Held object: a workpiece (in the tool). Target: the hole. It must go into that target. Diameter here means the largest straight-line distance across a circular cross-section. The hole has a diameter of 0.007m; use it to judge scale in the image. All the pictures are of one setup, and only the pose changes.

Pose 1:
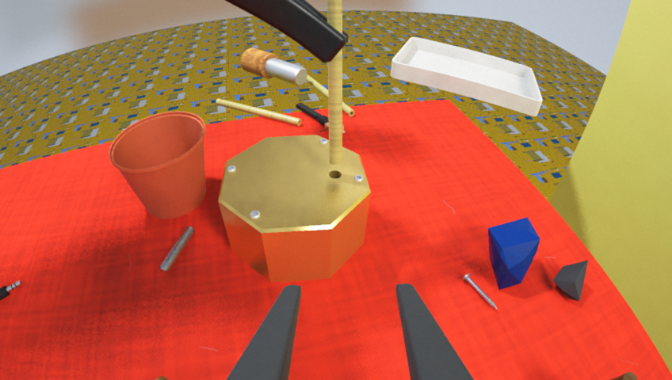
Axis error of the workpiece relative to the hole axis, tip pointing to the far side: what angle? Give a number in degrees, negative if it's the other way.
-12
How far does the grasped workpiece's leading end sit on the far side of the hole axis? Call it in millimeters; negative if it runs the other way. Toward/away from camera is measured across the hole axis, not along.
-0.1
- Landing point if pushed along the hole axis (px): (335, 174)

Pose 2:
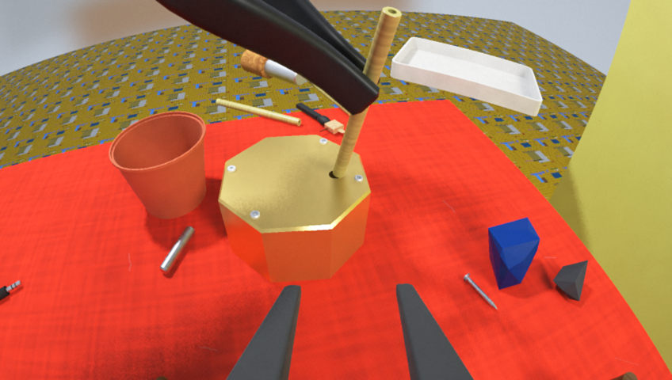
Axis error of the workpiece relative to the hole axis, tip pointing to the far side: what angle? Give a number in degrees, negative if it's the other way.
16
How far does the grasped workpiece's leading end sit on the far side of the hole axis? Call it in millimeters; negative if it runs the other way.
0.5
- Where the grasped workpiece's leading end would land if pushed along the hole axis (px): (338, 174)

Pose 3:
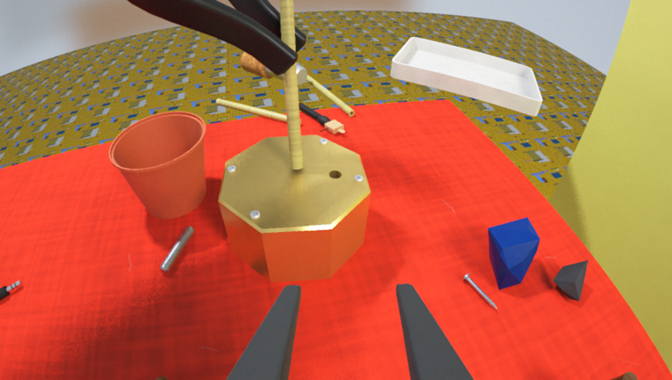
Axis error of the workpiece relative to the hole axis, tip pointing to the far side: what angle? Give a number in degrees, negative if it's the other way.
-17
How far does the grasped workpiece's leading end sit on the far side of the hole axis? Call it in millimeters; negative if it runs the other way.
5.1
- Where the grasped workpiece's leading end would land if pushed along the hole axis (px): (296, 168)

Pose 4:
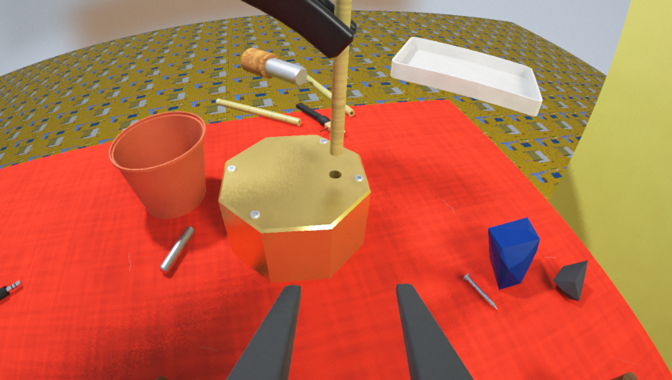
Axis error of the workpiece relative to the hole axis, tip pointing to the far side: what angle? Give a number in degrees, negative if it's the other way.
0
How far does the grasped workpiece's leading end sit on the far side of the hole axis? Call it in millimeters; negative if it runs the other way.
0.0
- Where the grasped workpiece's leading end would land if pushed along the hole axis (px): (335, 174)

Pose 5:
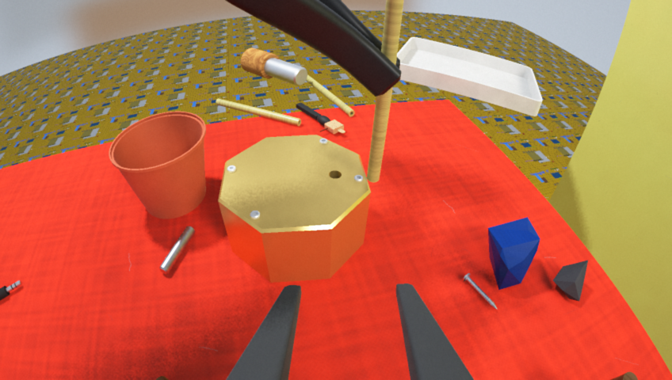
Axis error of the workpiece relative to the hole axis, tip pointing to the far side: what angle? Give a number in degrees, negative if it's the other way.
3
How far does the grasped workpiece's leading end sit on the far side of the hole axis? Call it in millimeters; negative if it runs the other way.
-1.5
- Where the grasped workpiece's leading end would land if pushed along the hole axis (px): (372, 179)

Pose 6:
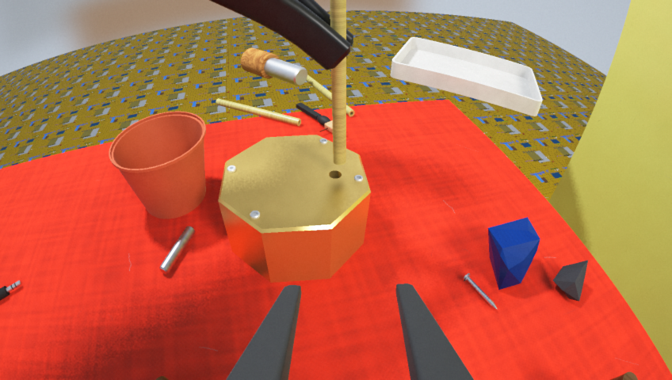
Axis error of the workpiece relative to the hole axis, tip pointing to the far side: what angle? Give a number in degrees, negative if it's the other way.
-1
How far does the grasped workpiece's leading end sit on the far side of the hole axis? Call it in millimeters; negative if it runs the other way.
0.7
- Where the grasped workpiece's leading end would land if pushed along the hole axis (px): (338, 173)

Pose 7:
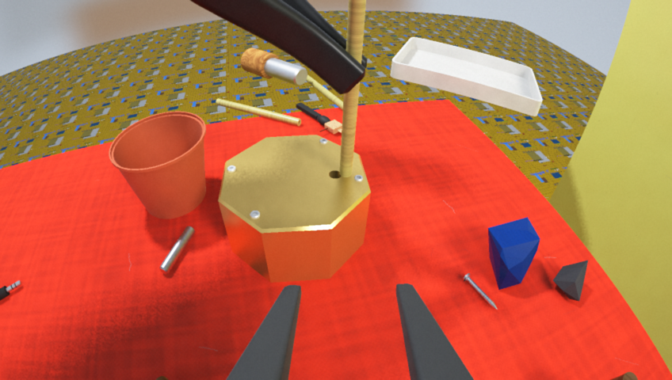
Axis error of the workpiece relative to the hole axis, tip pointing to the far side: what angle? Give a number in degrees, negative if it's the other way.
5
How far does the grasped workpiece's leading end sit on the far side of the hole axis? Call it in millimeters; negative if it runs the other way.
1.4
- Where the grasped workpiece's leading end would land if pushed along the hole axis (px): (345, 173)

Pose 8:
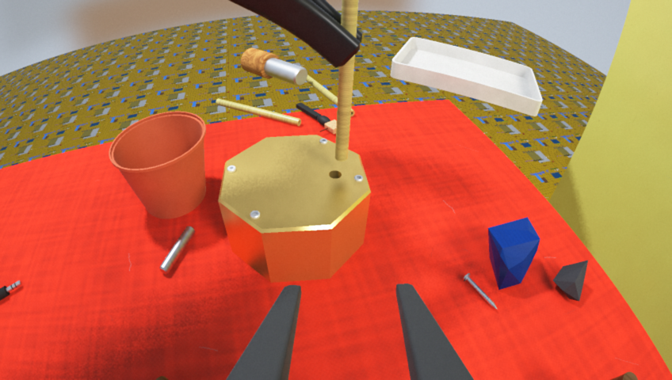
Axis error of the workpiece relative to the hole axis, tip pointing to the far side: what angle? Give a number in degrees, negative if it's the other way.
0
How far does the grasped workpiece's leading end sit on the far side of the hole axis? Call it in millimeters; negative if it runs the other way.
2.5
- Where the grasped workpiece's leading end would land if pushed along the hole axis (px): (340, 171)
